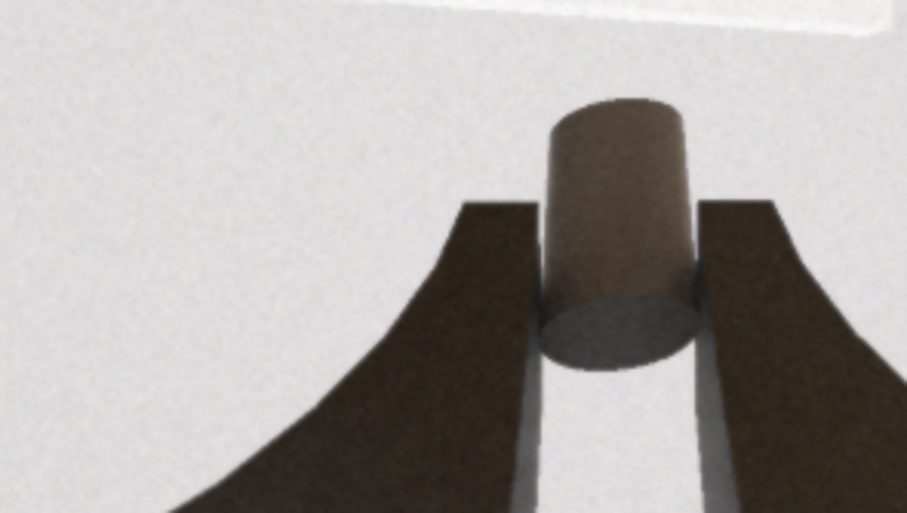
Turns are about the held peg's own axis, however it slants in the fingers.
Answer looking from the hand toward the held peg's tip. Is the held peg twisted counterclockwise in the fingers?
yes
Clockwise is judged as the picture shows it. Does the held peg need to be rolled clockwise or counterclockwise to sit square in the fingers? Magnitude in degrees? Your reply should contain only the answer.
clockwise, 10°
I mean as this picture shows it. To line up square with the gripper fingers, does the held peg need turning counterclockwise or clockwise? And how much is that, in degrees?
clockwise, 10°
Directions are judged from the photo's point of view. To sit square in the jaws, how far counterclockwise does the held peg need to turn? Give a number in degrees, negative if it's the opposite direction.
-10
